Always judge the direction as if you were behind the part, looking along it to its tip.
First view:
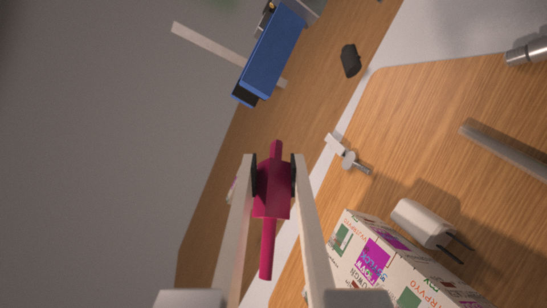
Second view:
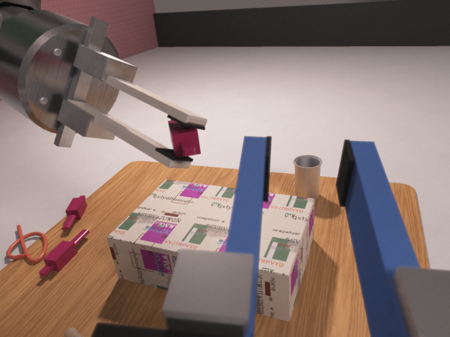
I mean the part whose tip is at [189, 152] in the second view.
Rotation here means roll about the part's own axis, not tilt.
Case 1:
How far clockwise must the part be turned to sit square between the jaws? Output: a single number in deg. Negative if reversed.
-29
